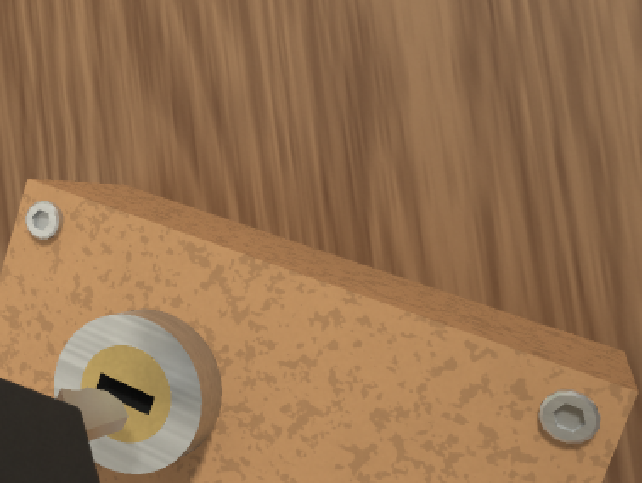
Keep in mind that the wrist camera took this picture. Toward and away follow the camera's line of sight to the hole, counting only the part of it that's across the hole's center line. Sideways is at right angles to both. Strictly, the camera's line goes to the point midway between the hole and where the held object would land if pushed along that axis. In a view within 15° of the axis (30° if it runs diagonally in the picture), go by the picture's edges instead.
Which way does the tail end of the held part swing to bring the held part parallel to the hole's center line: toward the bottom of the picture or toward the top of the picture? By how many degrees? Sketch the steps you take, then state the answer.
Leading end at (111, 403)
10 mm back along its center line: (76, 413)
If it were straight, that would be at (79, 415)
The difference has a component of 3.6 px toward the top of the picture
At about 7.92 px/mm, that's 3.6 / 7.92 = 0.5 mm
Its tail end leans asin(0.5 / 10) = 3° that way, so its leading end points toward the bottom of the picture
Answer: down, 3 degrees

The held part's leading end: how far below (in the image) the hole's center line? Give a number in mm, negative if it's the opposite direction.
+0.5

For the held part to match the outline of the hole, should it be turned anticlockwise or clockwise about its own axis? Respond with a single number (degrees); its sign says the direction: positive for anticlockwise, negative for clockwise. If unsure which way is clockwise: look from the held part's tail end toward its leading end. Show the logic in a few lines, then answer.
Across its leading end, its midline runs from (104, 398) to (118, 408)
Matched to the hole, that would run from (103, 399) to (118, 406)
So it's rolled about 9° clockwise
Answer: +9

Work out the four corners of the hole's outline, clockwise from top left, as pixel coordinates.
(100, 372), (154, 397), (149, 415), (95, 390)

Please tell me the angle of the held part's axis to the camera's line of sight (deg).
28 degrees

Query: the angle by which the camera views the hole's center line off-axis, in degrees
25 degrees

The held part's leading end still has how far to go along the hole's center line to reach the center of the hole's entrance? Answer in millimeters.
7.3 mm

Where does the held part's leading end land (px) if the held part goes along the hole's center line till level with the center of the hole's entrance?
(132, 394)

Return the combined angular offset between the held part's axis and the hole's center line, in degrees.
3 degrees
